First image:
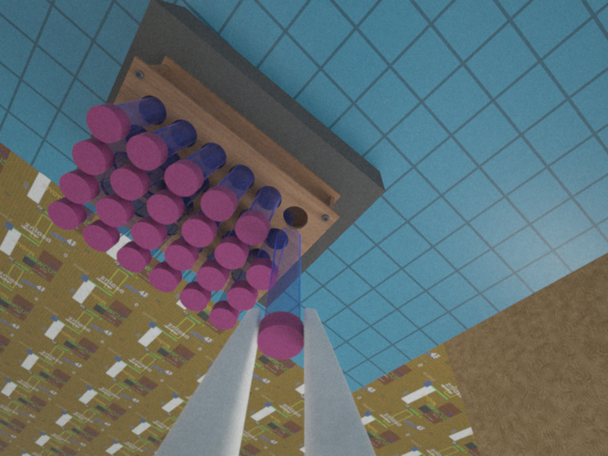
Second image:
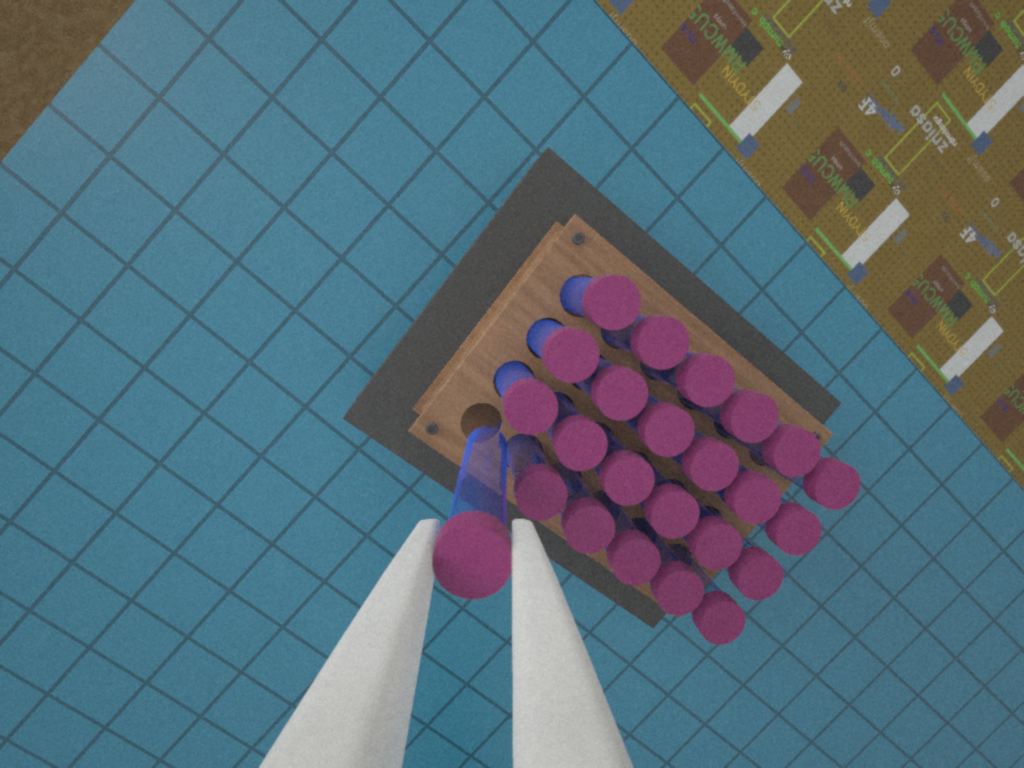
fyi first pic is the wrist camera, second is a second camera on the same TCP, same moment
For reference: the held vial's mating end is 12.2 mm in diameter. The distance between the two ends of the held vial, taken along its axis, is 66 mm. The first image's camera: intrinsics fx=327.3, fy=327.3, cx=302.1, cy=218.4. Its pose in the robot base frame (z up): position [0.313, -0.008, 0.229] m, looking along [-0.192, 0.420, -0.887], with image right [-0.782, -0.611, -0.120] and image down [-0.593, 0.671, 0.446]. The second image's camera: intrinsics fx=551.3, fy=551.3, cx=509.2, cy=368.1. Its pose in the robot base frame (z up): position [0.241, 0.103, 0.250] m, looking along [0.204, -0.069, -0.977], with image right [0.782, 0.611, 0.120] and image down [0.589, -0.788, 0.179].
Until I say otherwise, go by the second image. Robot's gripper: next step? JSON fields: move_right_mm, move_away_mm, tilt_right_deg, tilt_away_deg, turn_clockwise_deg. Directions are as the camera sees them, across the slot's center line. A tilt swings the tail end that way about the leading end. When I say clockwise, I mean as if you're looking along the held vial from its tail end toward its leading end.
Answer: {"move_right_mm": 0.1, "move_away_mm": -0.4, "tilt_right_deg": 7, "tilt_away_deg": 1, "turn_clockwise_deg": 0}
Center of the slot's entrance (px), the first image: x=295, y=217
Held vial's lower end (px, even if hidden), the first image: x=288, y=237
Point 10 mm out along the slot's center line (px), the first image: x=292, y=226
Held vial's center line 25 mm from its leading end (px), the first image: x=286, y=266
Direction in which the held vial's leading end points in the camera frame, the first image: [0.00, -0.44, 0.90]
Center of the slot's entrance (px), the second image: x=481, y=423
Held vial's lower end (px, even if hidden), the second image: x=486, y=445
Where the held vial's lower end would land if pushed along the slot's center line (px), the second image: x=481, y=424
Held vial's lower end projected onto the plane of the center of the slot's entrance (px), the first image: x=295, y=217
